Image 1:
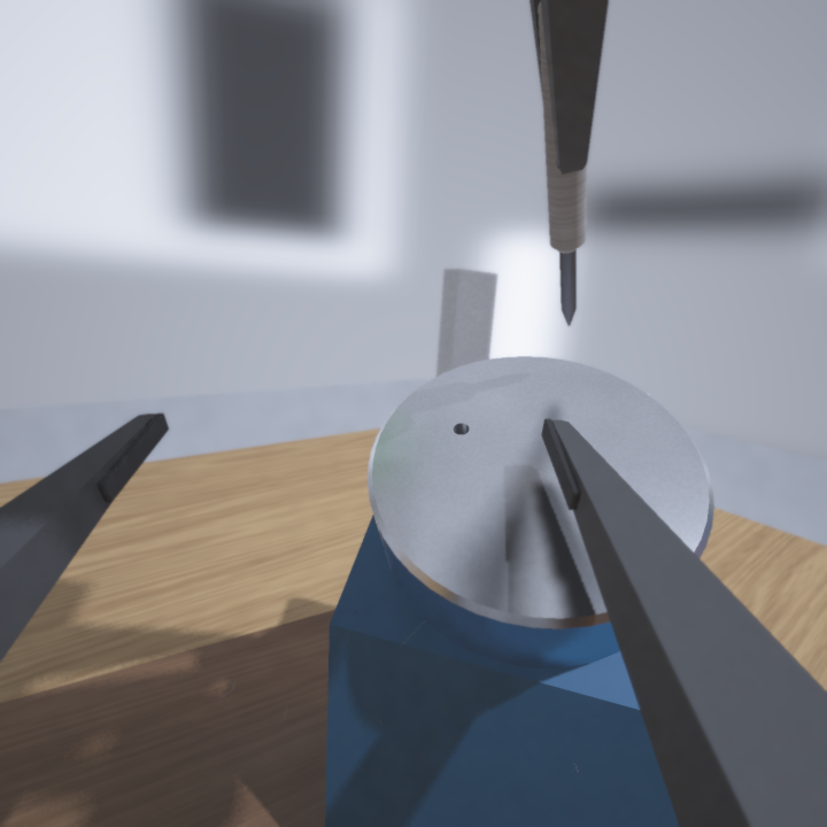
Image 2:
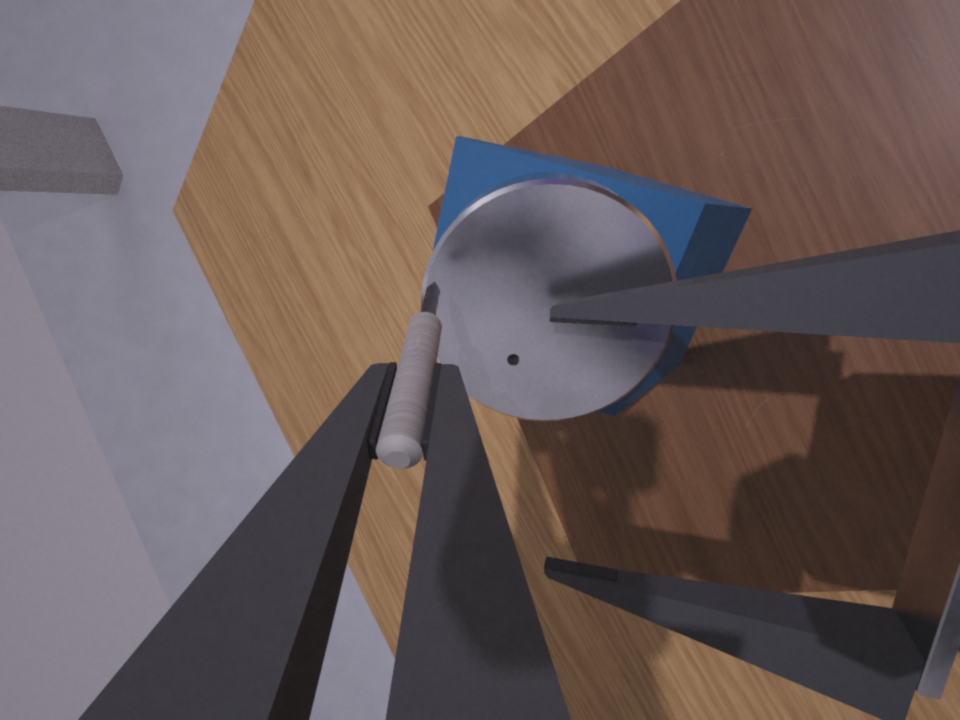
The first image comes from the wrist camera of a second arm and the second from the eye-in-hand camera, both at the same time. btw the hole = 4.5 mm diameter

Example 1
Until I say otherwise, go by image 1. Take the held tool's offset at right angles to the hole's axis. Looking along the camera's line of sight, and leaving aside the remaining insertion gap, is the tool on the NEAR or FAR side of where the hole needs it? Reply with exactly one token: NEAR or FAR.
FAR
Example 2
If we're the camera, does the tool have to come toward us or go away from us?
toward us
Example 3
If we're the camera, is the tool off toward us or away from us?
away from us
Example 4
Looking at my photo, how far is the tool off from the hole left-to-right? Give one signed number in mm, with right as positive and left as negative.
+27.9 mm
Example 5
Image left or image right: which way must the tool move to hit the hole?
Image left
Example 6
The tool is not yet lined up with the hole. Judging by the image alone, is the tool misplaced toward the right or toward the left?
Toward the right
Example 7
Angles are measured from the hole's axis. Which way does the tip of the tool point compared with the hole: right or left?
Right
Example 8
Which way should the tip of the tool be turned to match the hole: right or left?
Left
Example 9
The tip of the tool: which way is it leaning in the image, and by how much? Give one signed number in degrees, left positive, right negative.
-8.0°
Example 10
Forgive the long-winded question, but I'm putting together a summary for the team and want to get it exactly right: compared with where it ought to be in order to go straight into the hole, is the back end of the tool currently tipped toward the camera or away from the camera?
Toward
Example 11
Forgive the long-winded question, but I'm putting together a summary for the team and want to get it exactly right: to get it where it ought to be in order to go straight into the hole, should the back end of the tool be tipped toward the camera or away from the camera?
Away
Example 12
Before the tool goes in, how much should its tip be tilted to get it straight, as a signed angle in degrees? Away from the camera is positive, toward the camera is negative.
-5.3°
